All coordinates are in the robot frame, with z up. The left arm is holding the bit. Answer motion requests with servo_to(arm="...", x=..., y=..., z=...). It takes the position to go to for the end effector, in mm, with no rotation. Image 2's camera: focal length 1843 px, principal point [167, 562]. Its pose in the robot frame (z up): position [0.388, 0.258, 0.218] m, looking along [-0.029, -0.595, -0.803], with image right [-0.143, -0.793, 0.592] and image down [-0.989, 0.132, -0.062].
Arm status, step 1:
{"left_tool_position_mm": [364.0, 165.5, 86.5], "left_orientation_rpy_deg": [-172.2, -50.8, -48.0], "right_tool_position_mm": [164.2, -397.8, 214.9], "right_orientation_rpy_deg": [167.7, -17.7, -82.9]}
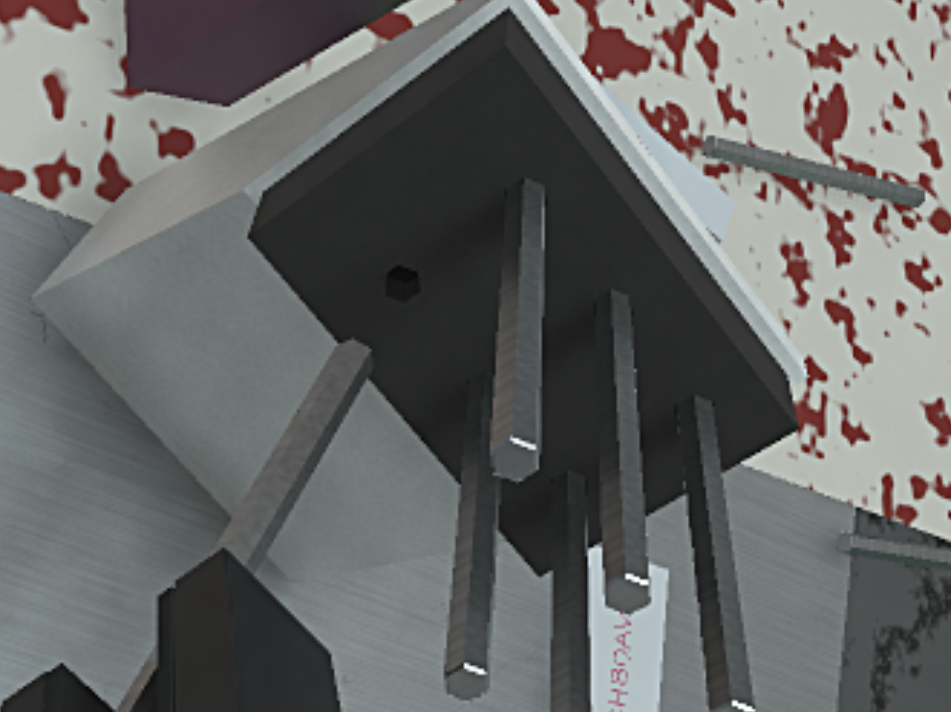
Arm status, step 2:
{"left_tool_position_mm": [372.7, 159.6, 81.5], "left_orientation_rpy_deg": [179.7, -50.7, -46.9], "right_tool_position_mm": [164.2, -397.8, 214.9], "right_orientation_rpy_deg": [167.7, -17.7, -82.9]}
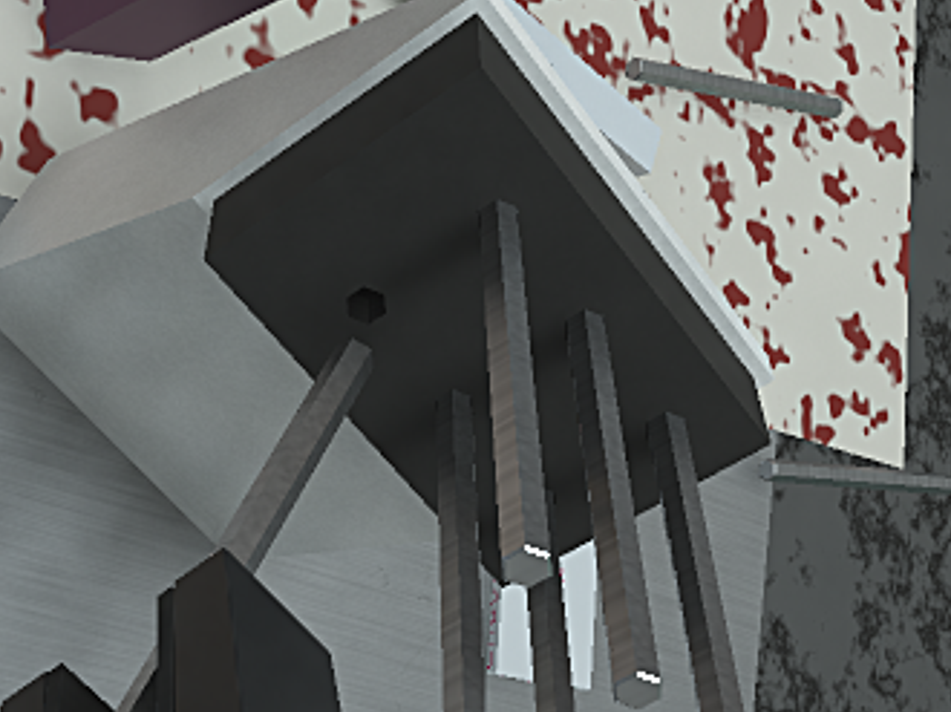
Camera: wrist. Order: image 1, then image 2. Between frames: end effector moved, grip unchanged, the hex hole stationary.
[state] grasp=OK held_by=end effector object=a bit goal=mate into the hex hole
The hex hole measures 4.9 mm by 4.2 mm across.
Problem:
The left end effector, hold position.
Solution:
servo_to(arm="left", x=372.7, y=159.6, z=81.5)
